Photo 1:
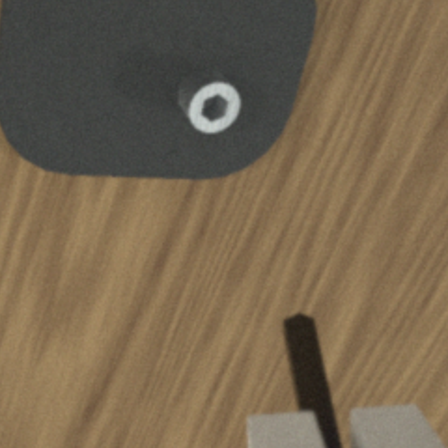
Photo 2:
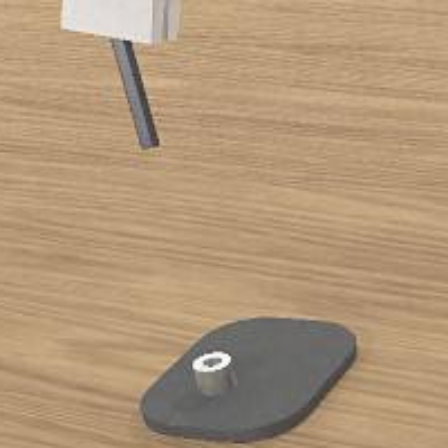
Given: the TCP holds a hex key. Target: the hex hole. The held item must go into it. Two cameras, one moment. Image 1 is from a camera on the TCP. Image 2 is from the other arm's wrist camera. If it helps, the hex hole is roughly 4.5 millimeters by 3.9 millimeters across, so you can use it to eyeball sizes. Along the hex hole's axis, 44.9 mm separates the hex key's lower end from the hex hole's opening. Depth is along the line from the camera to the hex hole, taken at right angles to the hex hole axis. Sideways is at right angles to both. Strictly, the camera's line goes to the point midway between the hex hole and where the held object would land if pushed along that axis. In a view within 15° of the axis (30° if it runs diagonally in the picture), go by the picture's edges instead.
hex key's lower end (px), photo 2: (150, 147)
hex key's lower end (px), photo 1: (297, 323)
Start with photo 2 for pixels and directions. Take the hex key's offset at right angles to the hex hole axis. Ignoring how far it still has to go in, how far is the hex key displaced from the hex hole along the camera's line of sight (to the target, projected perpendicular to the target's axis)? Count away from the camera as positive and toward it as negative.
+7 mm
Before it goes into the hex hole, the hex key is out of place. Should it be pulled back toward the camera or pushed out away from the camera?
Pulled back
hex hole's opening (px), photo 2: (211, 362)
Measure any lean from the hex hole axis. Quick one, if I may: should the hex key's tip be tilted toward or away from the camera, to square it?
Away
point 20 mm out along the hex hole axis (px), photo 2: (191, 274)
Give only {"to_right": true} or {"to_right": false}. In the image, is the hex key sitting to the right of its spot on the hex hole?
{"to_right": false}
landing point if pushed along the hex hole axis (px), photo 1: (178, 142)
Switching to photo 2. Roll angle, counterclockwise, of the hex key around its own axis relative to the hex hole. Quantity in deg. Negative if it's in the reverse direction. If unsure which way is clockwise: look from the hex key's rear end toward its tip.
+16
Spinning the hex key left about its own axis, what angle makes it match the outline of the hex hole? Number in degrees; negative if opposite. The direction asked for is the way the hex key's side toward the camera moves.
+16
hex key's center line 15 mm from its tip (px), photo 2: (129, 70)
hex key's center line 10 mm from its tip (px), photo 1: (312, 392)
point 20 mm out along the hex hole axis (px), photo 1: (265, 173)
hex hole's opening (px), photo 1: (214, 108)
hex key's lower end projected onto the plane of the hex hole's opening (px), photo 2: (198, 349)
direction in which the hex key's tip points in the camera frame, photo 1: [-0.03, -0.72, 0.70]
